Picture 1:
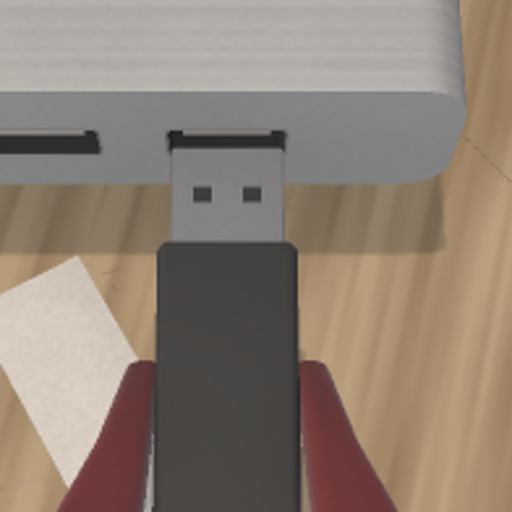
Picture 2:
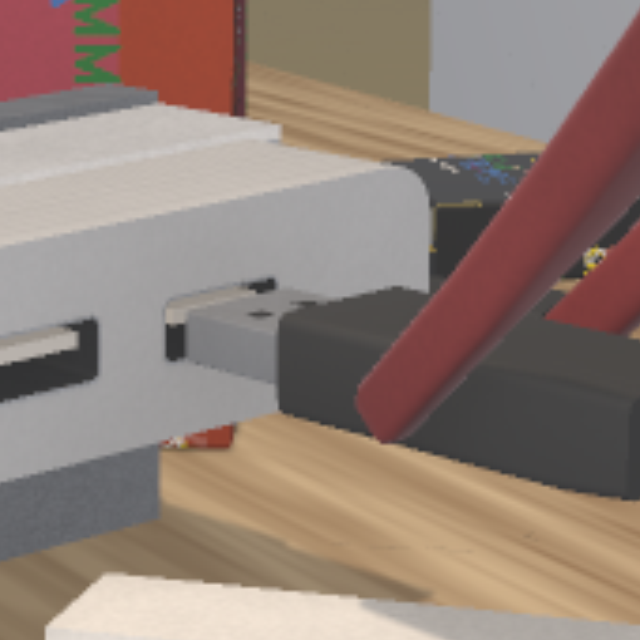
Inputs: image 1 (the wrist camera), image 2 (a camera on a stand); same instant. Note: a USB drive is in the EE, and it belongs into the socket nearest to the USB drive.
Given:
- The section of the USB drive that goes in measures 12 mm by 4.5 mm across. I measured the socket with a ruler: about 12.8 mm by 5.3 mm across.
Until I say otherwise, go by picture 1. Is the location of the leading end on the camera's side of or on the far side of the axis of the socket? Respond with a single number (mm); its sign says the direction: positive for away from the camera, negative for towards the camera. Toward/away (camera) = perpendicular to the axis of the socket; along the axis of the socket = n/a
0.1
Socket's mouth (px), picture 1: (226, 142)
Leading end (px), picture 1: (227, 157)
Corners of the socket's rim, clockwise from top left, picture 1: (167, 130), (286, 130), (283, 154), (169, 154)
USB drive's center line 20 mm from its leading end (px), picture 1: (227, 328)
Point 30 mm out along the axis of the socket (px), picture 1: (226, 403)
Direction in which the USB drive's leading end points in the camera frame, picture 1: [0.00, -0.95, 0.31]
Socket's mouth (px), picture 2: (221, 319)
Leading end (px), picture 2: (236, 324)
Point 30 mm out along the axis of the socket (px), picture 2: (483, 384)
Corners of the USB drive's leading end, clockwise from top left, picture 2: (183, 310), (287, 286), (287, 337), (184, 362)
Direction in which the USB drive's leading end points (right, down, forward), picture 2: [-0.60, -0.24, 0.77]
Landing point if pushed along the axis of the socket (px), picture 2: (222, 320)
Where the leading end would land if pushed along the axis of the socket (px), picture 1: (227, 142)

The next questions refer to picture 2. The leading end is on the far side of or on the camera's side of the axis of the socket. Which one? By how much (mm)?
0.1 mm to the far side
